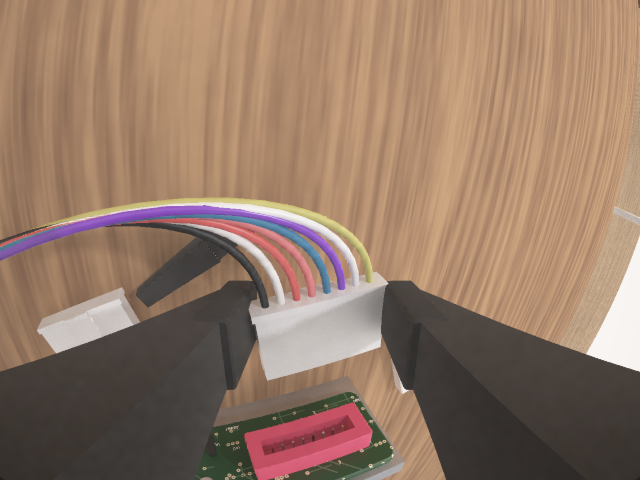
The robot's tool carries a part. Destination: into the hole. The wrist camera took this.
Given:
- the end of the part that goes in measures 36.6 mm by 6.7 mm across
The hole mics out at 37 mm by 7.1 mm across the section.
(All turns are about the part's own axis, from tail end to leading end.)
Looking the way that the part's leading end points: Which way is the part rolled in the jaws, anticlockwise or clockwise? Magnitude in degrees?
anticlockwise, 21 degrees
